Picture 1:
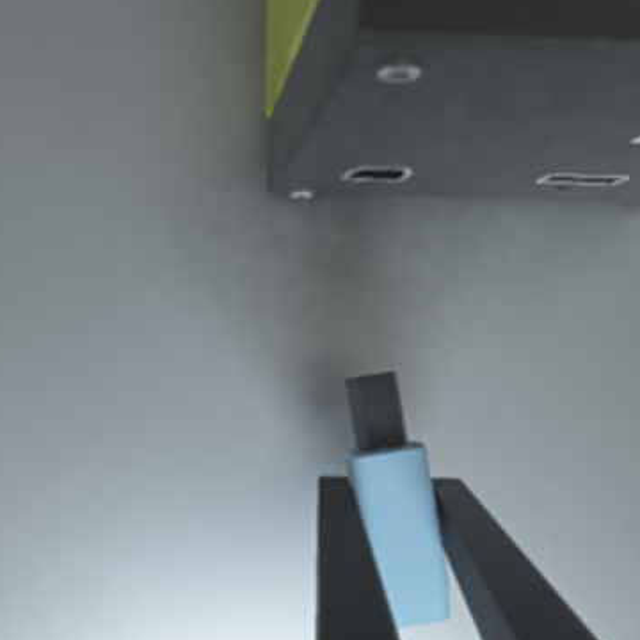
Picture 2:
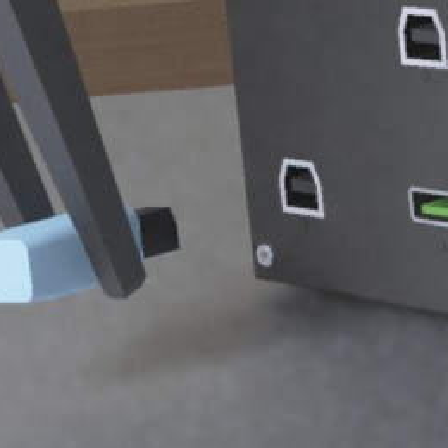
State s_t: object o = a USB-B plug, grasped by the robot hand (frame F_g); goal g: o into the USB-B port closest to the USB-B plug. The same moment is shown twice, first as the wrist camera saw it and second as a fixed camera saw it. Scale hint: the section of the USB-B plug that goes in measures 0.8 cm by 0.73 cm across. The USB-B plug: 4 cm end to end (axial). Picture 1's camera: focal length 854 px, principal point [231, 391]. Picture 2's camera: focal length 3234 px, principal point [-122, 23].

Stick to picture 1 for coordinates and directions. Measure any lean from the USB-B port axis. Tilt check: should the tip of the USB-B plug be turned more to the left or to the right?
right
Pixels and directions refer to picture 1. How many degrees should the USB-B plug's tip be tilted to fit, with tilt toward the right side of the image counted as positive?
11°
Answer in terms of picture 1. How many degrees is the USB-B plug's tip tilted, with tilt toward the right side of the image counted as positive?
-11°
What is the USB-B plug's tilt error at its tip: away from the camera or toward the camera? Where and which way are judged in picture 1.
The tip is off by 2° away from the camera.
